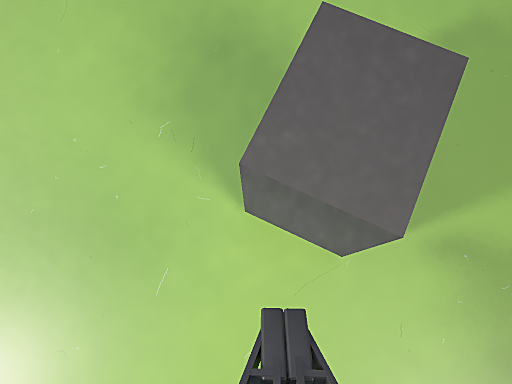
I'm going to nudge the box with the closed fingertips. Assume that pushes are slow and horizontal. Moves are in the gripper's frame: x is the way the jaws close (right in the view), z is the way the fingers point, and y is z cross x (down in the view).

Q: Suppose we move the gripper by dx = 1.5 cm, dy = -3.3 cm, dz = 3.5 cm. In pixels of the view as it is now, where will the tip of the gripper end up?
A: [323, 180]

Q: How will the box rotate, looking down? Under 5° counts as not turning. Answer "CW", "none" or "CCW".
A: none
